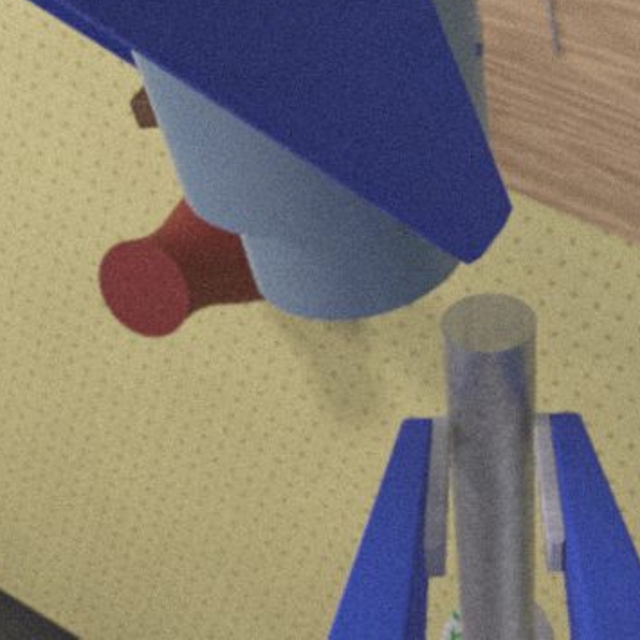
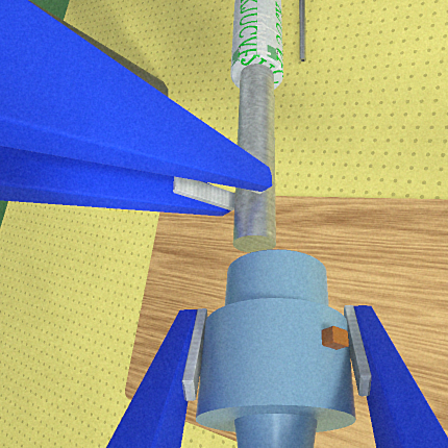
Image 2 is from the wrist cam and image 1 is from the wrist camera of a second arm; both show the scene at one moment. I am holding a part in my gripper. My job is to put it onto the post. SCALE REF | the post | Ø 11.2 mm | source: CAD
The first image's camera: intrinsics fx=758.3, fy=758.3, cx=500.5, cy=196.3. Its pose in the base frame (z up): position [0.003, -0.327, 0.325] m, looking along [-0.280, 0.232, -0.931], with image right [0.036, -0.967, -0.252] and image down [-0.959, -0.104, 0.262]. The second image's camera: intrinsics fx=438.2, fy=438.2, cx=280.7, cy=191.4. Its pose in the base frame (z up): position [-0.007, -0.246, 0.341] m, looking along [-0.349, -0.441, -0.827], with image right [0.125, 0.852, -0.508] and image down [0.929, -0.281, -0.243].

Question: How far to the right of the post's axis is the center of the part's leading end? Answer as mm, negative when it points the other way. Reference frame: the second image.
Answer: 5.4
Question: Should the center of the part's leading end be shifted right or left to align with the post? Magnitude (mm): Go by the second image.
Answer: left, 5.4 mm
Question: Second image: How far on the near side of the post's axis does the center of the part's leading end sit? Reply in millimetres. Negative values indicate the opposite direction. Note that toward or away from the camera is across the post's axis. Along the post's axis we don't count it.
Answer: 12.2
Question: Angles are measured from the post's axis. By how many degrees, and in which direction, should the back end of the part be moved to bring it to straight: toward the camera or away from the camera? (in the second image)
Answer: 6.1°, away from the camera
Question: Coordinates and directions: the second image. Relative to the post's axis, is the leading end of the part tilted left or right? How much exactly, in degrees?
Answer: right, 1.2°
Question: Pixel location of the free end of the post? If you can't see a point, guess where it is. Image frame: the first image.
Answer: [488, 321]
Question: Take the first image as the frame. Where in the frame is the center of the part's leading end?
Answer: [363, 250]
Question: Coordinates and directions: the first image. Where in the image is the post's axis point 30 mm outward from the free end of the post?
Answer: [481, 72]
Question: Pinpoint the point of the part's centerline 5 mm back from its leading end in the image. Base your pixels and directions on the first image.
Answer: [354, 211]
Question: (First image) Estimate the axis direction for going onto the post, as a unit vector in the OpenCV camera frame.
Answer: [0.02, 0.88, 0.47]
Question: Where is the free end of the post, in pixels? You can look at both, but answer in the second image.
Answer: [254, 244]
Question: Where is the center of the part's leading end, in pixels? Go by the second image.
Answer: [276, 273]
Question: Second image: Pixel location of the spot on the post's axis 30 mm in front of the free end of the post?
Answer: [252, 367]
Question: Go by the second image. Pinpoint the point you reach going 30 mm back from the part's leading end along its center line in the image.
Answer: [275, 424]
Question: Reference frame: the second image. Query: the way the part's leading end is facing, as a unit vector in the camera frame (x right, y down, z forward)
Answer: [0.00, -0.80, 0.60]
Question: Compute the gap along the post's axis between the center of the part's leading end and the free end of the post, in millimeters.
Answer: 12.4 mm
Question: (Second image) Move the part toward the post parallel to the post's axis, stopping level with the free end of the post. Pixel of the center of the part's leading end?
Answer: [276, 223]
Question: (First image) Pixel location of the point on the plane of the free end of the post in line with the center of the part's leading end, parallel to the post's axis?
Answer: [374, 345]
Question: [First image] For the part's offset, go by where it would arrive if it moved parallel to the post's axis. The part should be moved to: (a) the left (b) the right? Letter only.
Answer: b
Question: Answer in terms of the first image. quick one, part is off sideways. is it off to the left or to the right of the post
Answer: to the left
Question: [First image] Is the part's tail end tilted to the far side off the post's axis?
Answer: no
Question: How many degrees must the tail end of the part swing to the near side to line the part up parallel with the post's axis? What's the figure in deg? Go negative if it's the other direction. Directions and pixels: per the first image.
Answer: -4.5
